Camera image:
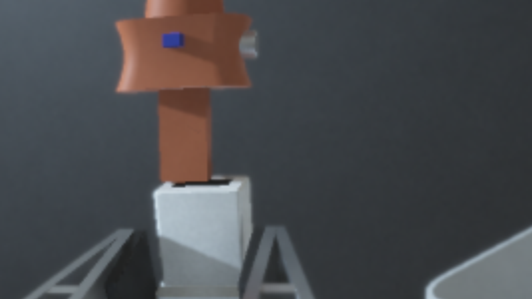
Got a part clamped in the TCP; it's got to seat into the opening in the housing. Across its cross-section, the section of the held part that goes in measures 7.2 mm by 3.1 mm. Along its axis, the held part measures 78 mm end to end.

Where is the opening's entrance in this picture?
[202, 182]
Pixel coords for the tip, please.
[186, 180]
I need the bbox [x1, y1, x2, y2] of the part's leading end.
[161, 179, 212, 182]
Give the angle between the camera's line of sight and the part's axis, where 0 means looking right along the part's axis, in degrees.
84 deg
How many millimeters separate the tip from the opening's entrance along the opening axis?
0.3 mm
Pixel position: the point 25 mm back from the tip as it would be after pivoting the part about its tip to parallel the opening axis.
[178, 13]
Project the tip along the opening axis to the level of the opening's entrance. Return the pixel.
[186, 182]
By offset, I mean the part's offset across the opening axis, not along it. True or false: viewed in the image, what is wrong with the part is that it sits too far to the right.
False
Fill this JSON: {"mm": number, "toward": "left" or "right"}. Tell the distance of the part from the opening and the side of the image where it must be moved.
{"mm": 2.4, "toward": "right"}
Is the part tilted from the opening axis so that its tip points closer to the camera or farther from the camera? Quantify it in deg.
Closer, 6 deg
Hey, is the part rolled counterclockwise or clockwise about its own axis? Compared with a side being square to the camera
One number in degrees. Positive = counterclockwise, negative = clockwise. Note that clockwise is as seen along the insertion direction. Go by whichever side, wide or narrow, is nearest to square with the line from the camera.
-15
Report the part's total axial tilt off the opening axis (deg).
6 deg
